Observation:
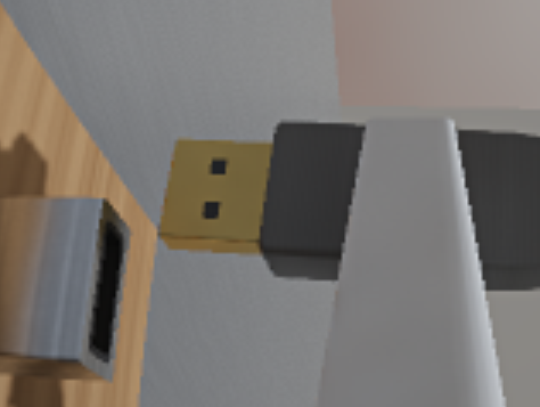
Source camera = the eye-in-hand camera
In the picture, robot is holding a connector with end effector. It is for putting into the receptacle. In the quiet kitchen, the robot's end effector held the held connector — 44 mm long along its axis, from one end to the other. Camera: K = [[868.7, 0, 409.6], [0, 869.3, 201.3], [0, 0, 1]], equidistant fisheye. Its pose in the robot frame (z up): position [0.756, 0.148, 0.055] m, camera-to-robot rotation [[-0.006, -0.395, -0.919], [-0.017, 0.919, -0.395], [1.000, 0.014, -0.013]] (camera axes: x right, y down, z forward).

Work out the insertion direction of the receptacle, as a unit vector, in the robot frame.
[0.00, 0.00, -1.00]
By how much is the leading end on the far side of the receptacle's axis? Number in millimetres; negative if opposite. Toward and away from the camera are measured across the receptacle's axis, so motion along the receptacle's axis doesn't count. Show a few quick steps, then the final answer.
Leading end at (171, 193), receptacle at (107, 291)
Gap along the axis ≈ 3.2 mm
Pushed straight in, it lands at (145, 193)
Its miss has a component of 36.5 px further from the camera
Scale that way ≈ 3.03 px/mm
Offset = 36.5 / 3.03 = 12.0 mm
So: 12.0
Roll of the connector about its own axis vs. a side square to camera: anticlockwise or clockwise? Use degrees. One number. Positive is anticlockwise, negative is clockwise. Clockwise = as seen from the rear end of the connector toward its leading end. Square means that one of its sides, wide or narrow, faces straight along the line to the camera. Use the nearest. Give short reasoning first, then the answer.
Across its leading end, its midline runs from (162, 242) to (180, 146)
Square to the camera, that would run from (169, 246) to (174, 140)
So it's rolled about 23° clockwise
So: -23
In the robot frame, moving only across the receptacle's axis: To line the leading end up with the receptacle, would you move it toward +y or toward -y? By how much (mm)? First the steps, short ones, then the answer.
Move toward the bottom of the picture ≈ 10.7 mm, along [-0.35, 0.94, 0.00]
Move further from the camera ≈ -12.1 mm, along [-0.94, -0.35, 0.00]
y: 10.7 × 0.94 + -12.1 × -0.35 = 14.3 mm
So: 14.3 mm +y
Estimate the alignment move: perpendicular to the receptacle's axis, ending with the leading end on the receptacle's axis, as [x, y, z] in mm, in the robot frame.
[7.6, 14.2, 0.0]
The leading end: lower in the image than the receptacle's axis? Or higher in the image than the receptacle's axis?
higher
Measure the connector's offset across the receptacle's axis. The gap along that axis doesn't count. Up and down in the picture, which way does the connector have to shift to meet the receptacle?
Down
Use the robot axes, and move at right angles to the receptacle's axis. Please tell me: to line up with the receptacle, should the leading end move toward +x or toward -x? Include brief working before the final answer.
Move toward the bottom of the picture ≈ 10.7 mm, along [-0.35, 0.94, 0.00]
Move further from the camera ≈ -12.1 mm, along [-0.94, -0.35, 0.00]
x: 10.7 × -0.35 + -12.1 × -0.94 = 7.6 mm
So: +x
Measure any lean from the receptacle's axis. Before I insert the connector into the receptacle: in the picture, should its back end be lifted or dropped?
Lifted
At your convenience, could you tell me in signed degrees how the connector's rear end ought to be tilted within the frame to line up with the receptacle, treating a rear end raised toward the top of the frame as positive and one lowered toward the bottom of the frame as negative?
+2°
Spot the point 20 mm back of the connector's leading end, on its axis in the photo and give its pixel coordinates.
(344, 203)
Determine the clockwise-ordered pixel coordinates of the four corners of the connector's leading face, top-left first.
(175, 137), (185, 155), (168, 249), (156, 235)
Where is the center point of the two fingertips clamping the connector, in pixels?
(410, 160)
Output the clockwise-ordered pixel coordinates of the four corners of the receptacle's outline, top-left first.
(107, 226), (122, 243), (107, 356), (91, 344)
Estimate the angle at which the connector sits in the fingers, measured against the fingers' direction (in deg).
86
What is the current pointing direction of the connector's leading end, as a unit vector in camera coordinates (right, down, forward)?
[-1.00, -0.05, 0.05]
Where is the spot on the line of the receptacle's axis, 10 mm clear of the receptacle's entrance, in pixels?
(201, 295)
